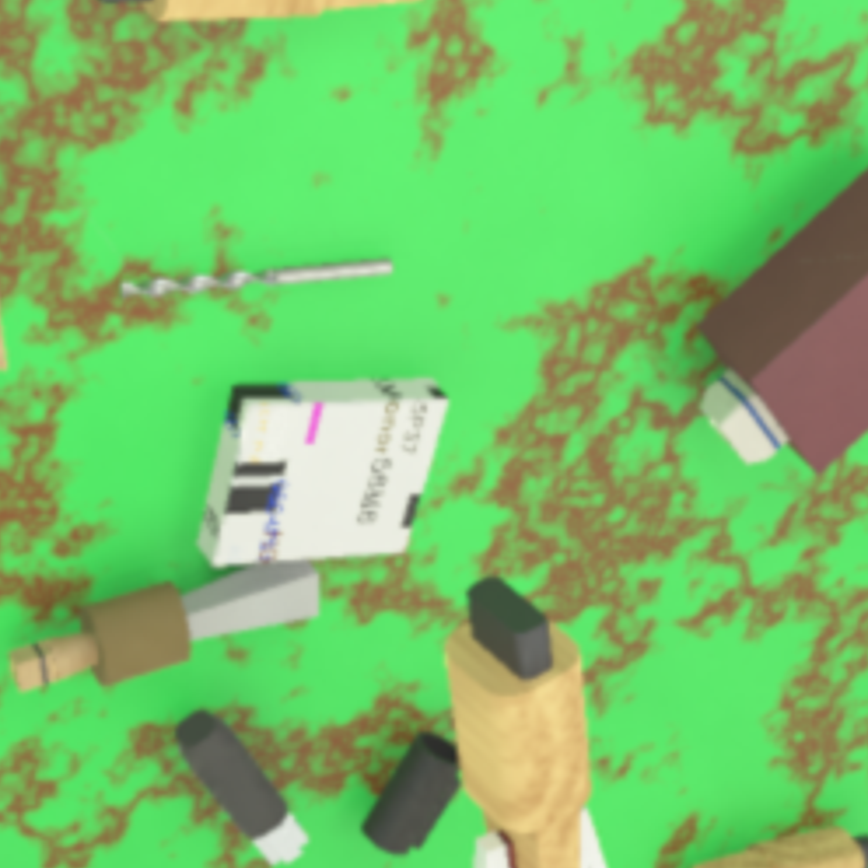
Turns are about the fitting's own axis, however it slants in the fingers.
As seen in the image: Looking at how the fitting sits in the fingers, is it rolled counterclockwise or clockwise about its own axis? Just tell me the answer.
Counterclockwise
